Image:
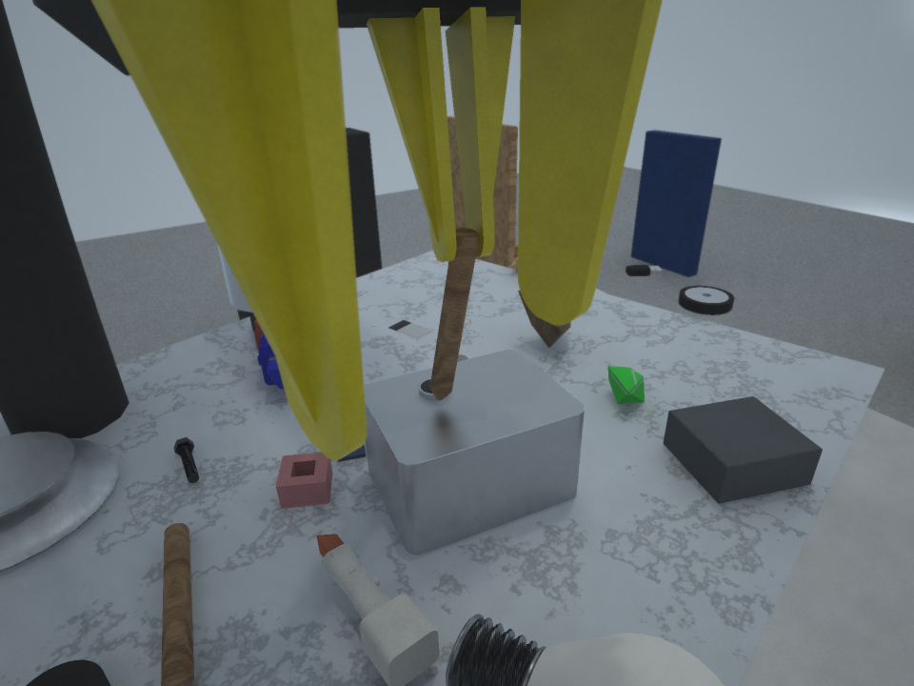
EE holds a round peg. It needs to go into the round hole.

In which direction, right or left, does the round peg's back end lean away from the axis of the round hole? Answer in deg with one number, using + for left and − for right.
-10

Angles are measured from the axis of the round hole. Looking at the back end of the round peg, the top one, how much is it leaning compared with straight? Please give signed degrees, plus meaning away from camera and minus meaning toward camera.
-5°

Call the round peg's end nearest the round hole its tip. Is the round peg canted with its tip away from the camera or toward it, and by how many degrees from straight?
Tip away from the camera, 5°

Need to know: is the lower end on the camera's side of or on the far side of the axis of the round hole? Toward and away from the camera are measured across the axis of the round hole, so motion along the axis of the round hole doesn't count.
camera's side

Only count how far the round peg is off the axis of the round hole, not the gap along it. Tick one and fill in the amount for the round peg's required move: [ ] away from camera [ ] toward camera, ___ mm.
Away from camera, 14 mm

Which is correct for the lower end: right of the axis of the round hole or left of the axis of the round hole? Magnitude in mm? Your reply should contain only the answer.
right, 2 mm

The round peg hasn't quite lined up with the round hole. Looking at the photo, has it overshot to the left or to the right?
It has overshot to the right.
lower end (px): (439, 399)
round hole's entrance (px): (434, 385)
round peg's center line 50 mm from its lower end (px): (453, 310)
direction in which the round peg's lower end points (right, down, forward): [-0.15, 0.84, 0.52]
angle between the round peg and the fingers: 21°

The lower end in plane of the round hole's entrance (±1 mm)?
yes
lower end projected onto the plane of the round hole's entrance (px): (439, 400)
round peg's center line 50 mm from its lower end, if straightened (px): (434, 305)
